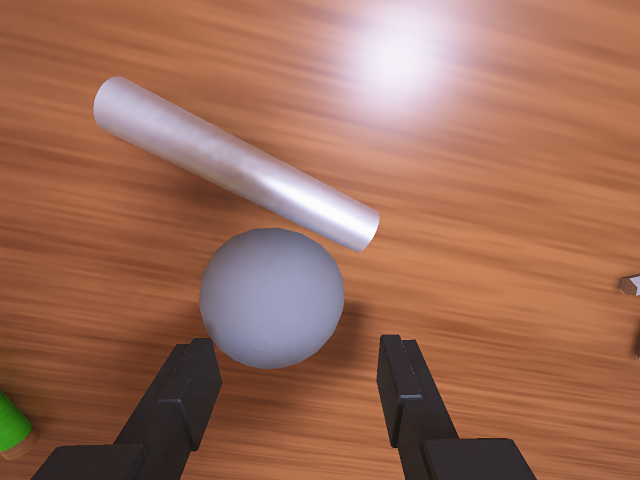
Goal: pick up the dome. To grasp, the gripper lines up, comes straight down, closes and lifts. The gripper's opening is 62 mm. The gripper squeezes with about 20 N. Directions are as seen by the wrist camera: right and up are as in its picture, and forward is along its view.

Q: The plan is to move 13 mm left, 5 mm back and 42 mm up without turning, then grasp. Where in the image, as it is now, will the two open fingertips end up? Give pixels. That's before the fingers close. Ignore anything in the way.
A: (176, 253) and (344, 250)

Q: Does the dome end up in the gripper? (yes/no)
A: no

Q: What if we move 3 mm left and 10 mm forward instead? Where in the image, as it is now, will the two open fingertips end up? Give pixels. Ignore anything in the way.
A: (219, 350) and (364, 347)

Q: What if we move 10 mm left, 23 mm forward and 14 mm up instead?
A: (215, 309) and (346, 307)
